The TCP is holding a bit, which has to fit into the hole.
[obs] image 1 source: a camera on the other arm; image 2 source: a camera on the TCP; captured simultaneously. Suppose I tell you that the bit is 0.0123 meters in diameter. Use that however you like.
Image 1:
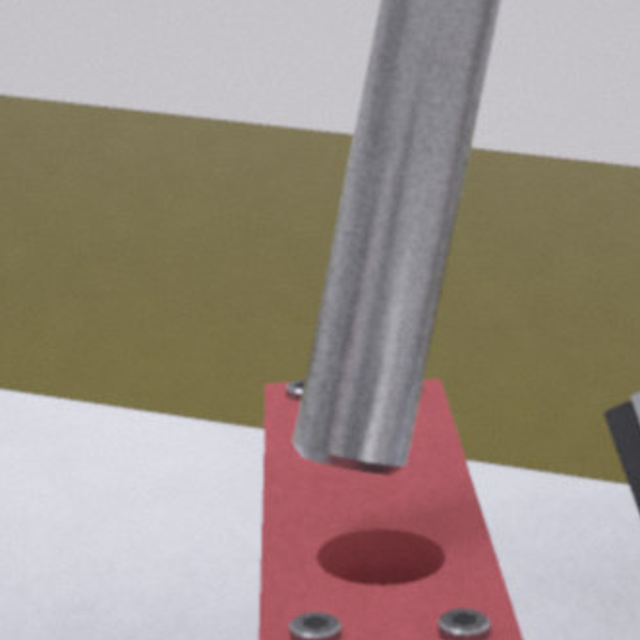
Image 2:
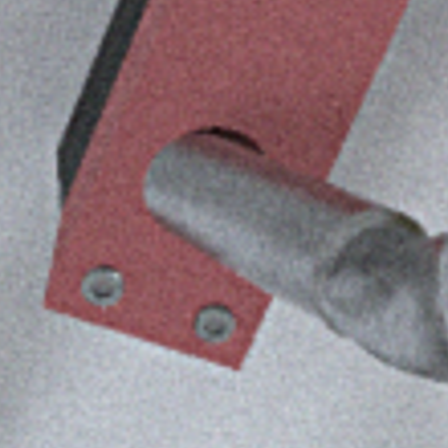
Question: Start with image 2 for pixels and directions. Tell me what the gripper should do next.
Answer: Tilt the bit's tail end 18° to the left and 11° further from the camera, pivoting on its leading end. Shift the bit 0.24 cm to the right and 0.32 cm further from the camera. Then push it straight in.

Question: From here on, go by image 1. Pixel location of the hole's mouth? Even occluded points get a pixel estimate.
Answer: [380, 556]

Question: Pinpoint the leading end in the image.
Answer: [347, 464]

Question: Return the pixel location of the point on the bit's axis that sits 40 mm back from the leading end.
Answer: [422, 91]

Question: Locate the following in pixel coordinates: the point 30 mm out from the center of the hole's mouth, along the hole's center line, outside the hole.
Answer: [380, 286]

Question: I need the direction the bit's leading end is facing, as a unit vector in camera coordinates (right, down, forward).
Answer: [-0.19, 0.98, 0.07]

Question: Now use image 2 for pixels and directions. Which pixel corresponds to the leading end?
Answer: [194, 185]

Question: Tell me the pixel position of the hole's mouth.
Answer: [215, 181]

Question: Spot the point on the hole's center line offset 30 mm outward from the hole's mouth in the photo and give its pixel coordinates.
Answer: [218, 280]

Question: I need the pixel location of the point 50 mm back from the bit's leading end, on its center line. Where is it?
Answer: [370, 273]

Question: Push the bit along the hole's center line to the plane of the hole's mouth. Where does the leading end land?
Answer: [194, 156]

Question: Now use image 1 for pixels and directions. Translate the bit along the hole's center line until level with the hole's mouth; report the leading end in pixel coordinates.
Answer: [347, 548]

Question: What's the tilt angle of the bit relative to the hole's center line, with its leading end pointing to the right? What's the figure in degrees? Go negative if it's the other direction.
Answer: -12

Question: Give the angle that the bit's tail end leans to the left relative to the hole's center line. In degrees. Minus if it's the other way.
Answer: -12
